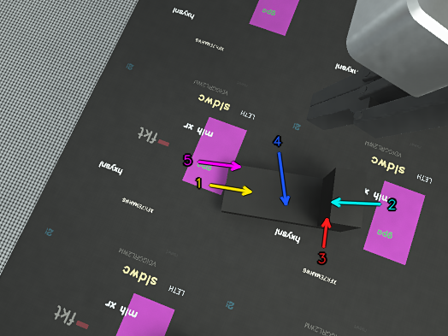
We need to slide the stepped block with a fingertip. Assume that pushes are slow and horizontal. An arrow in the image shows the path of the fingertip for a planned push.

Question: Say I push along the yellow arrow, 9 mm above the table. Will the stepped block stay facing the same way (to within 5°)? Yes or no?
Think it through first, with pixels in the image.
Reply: The push goes from (210, 185) to (250, 191).
In the image, it goes mostly right.
The center of mass is at (306, 199).
The push's line passes through the center of mass.
Pushing right, through the center of mass, slides it with almost no turn.
Answer: Yes
